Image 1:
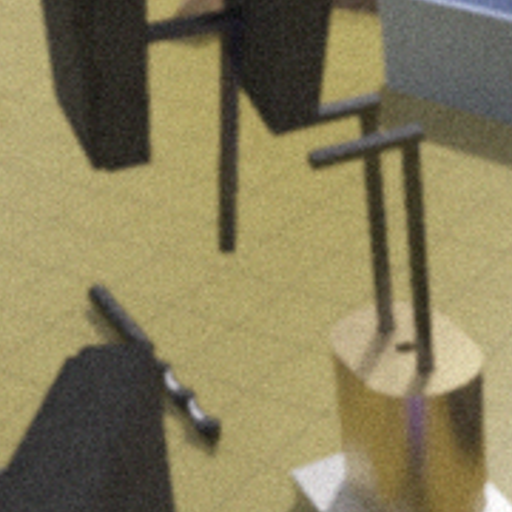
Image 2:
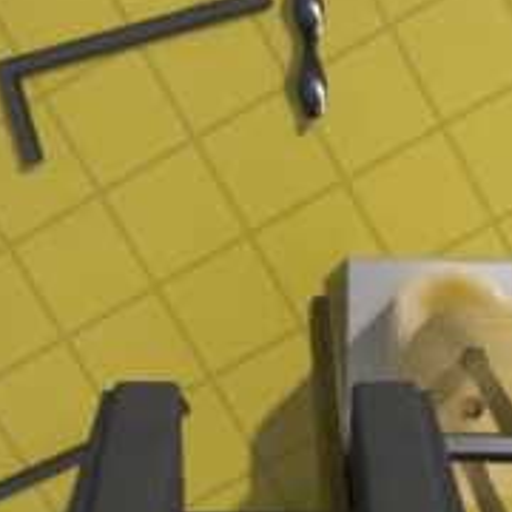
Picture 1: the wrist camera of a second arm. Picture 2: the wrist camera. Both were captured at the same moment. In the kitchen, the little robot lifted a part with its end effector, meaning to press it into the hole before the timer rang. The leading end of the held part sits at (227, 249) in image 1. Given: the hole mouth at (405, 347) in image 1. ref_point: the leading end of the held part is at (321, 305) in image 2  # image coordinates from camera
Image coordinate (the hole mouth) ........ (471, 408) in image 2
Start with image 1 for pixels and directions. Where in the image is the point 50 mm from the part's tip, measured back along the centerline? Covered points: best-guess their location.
(231, 21)
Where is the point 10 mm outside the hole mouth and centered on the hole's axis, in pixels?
(402, 301)
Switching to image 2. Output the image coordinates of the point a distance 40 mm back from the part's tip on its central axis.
(334, 471)
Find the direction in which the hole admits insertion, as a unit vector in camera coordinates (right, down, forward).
[0.03, -0.21, 0.98]
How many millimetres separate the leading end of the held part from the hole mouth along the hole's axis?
19.1 mm
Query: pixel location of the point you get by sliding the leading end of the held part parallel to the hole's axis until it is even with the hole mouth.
(319, 281)
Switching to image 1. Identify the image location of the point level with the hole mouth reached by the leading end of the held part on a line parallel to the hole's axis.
(239, 337)
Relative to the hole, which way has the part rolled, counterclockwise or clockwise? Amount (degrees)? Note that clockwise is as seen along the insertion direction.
Can't tell exactly from this view: somewhere between 19° clockwise and 10° counterclockwise. A closer look or another angle would help.
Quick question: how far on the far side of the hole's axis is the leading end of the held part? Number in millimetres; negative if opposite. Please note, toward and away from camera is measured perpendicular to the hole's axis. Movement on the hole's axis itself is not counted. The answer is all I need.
10.4
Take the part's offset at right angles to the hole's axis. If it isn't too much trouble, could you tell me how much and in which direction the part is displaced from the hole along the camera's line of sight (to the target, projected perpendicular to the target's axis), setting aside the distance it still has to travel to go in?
10.4 mm away from the camera
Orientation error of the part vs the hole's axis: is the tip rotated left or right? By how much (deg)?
Left, 8°
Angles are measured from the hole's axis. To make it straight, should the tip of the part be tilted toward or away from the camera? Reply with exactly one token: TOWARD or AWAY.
TOWARD
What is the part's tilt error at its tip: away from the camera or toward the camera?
The tip is off by 16° away from the camera.
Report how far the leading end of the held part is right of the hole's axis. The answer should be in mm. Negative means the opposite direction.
-30.5
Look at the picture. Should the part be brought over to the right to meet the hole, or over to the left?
right
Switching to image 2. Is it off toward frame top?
Yes
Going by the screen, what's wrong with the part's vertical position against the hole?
It's high
